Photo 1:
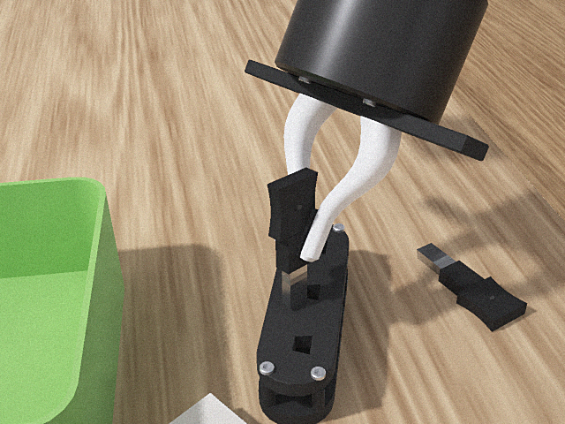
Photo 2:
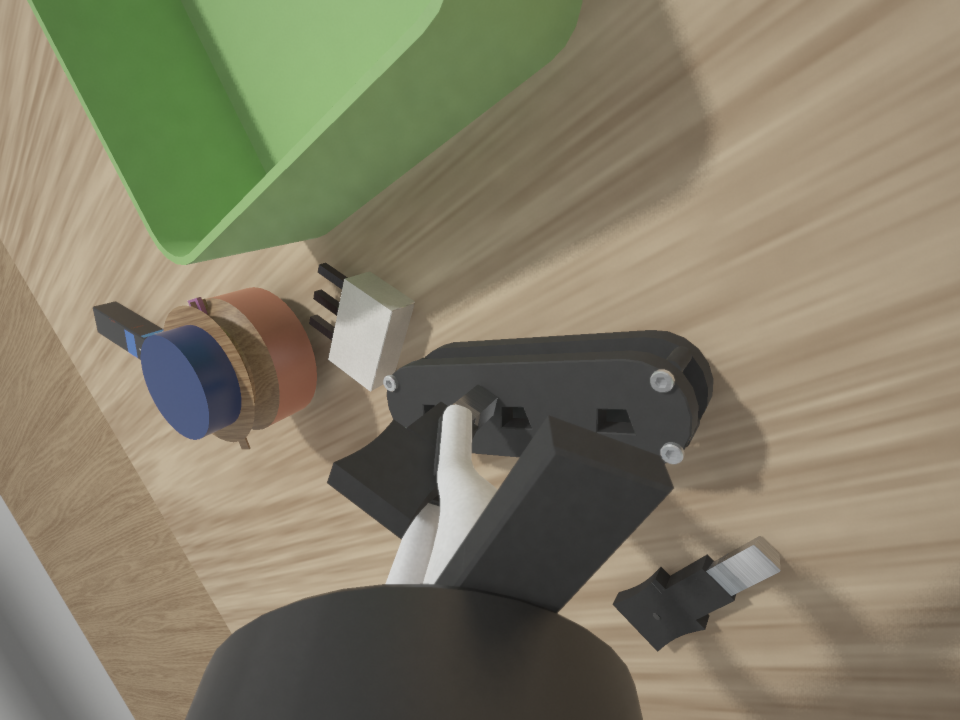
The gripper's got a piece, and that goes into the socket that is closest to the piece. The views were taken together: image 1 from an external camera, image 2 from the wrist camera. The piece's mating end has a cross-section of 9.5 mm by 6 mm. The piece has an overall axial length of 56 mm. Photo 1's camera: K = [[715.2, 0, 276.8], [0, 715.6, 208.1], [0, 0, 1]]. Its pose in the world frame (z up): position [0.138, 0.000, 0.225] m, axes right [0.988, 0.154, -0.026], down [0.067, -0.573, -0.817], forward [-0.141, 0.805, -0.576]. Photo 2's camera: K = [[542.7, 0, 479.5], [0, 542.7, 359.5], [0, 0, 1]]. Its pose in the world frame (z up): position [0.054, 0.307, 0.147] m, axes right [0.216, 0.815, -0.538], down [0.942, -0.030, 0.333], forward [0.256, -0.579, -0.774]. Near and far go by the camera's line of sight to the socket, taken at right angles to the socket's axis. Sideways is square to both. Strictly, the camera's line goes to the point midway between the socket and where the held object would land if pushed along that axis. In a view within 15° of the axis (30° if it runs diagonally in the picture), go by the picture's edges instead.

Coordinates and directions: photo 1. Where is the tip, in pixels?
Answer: [293, 302]
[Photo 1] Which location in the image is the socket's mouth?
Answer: [311, 291]
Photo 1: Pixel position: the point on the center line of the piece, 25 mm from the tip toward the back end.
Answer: [293, 250]
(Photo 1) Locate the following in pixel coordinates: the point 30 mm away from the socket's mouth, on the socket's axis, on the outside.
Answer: [311, 233]
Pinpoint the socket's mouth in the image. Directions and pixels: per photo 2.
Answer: [513, 417]
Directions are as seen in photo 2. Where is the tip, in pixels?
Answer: [484, 398]
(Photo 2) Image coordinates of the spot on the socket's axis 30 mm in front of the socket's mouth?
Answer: [454, 468]
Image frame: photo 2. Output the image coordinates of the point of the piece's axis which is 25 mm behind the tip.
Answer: [442, 435]
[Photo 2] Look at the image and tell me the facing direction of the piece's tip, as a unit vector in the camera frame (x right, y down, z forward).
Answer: [0.44, -0.32, 0.84]
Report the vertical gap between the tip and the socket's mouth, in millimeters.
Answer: 0.7
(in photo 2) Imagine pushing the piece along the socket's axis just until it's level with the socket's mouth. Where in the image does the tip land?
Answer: [485, 397]
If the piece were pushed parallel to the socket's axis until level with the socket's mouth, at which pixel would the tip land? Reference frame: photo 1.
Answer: [293, 303]
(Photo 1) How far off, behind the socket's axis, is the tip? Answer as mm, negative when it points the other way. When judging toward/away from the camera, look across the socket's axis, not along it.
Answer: -7.5
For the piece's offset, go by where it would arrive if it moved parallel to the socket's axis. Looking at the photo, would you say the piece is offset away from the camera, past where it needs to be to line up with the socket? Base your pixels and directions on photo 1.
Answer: No
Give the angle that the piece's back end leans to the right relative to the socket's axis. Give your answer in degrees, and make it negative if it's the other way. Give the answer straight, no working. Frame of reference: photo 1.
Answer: 0
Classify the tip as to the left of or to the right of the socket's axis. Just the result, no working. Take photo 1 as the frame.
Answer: left
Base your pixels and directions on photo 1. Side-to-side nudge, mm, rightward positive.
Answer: 7.4 mm
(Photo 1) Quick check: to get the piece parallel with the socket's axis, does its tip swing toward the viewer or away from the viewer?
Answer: away
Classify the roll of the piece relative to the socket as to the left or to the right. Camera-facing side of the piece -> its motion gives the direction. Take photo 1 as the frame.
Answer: left
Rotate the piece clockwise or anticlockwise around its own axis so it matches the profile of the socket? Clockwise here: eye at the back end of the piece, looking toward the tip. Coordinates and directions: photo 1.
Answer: anticlockwise
